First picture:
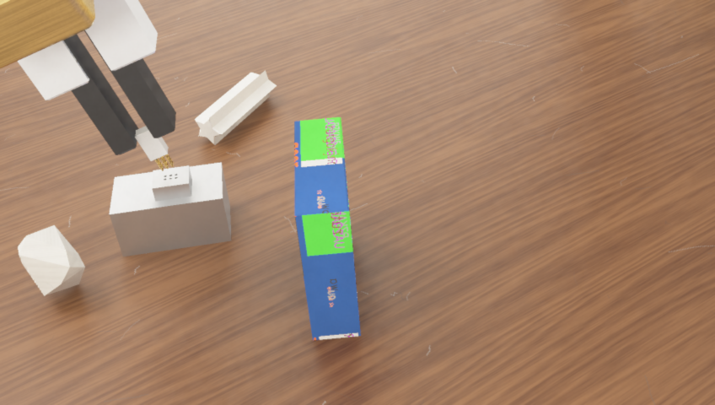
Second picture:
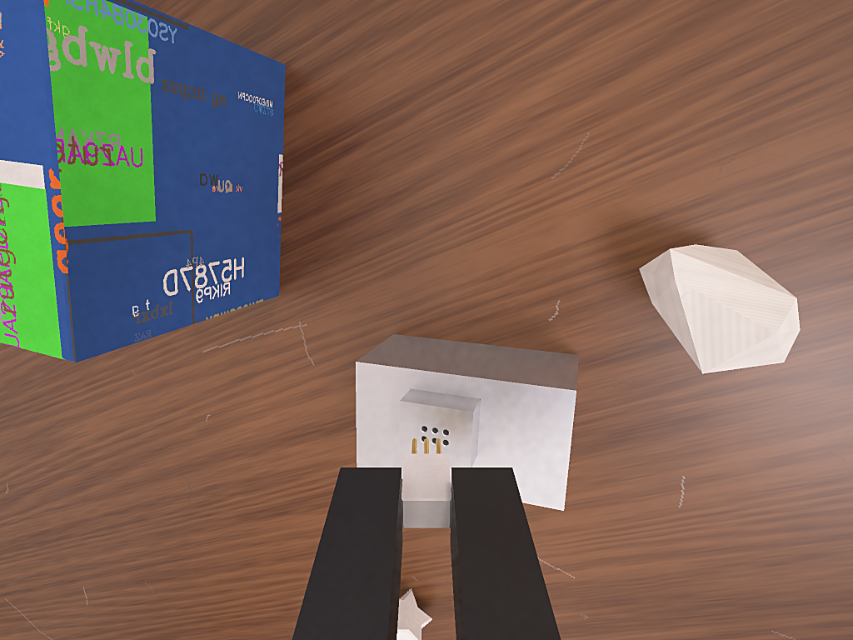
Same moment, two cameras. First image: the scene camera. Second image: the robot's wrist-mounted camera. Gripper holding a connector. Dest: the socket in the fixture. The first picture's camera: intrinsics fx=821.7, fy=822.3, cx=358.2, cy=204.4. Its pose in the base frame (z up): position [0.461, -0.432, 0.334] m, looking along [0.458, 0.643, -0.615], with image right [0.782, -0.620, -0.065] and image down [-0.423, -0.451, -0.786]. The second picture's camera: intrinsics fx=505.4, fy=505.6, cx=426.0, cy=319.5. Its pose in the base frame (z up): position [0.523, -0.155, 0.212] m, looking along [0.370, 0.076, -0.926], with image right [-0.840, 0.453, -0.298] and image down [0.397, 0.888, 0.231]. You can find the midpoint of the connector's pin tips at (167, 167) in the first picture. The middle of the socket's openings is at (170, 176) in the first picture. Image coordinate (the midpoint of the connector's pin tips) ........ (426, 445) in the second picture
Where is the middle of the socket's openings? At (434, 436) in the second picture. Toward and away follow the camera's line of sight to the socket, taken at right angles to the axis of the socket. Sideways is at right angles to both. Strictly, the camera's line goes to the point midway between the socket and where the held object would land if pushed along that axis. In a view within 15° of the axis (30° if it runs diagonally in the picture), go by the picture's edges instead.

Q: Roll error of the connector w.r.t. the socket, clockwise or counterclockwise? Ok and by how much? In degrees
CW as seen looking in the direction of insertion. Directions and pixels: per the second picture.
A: counterclockwise, 1°
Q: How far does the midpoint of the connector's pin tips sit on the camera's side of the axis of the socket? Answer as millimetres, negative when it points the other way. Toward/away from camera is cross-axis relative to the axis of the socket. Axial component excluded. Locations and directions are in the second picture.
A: +0.6
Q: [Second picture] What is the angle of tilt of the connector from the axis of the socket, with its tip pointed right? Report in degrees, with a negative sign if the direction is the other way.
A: -17
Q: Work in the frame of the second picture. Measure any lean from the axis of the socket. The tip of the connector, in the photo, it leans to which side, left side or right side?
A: left
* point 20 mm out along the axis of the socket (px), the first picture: (161, 141)
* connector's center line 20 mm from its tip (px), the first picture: (146, 133)
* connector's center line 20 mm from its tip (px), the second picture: (426, 506)
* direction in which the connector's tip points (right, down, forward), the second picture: [0.00, -0.30, 0.95]
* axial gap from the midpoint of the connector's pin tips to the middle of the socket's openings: 6.2 mm
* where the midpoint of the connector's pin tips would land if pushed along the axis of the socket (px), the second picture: (434, 433)
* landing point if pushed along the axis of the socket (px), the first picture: (170, 177)
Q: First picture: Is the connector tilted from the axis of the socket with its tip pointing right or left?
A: right
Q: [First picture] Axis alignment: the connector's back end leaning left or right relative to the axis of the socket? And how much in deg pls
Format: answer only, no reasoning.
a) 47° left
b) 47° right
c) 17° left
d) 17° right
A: c
